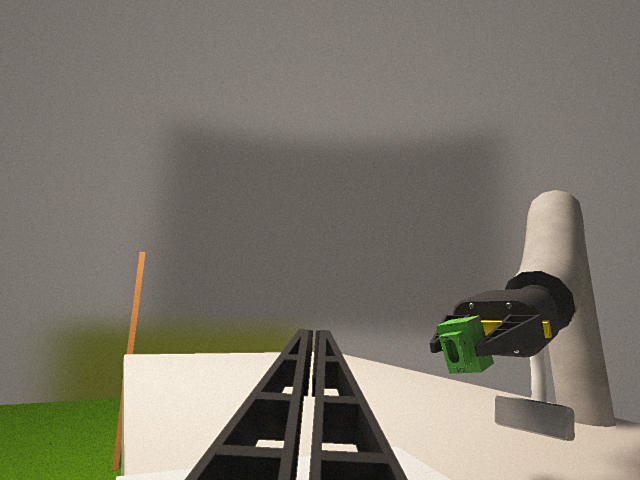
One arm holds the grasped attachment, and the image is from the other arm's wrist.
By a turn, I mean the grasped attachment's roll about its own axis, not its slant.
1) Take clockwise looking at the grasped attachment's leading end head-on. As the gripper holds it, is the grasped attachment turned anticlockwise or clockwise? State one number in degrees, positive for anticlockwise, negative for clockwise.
8.6
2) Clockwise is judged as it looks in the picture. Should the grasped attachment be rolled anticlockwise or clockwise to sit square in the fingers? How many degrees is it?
clockwise, 8.6 deg
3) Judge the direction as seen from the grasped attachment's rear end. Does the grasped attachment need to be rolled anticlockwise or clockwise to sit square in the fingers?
anticlockwise
